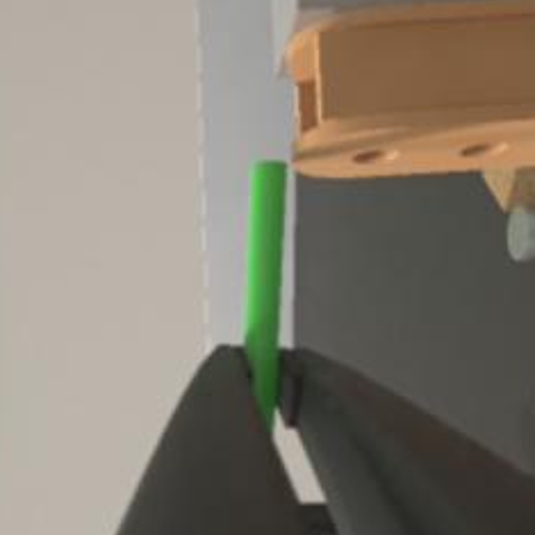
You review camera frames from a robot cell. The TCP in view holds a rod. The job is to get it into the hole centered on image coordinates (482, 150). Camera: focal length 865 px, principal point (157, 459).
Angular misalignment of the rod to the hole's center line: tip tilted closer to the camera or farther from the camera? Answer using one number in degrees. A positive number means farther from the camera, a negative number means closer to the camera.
-2
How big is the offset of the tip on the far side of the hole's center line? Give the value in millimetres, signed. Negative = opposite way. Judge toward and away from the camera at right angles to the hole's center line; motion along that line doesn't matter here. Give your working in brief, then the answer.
Tip at (269, 164), hole at (482, 150)
Gap along the axis ≈ 0.5 mm
Pushed straight in, it lands at (269, 161)
Its miss has a component of 16.5 px closer to the camera
Scale that way ≈ 1.45 px/mm
Offset = 16.5 / 1.45 = 11.4 mm
So: -11.4
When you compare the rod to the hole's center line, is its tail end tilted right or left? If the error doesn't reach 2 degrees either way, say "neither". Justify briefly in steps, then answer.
Tip at (269, 164)
30 mm back along its center line: (262, 322)
If it were straight, that would be at (277, 321)
The difference has a component of 15.8 px left
At about 5.14 px/mm, that's 15.8 / 5.14 = 3.1 mm
Its tail end leans asin(3.1 / 30) = 6° that way, so its tip points right
So: left
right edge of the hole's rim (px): (503, 147)
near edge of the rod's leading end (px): (266, 159)
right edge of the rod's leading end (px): (287, 163)
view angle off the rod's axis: 77 degrees
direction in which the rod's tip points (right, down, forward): [0.03, -0.99, -0.10]
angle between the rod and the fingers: 71 degrees
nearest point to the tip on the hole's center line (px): (482, 153)
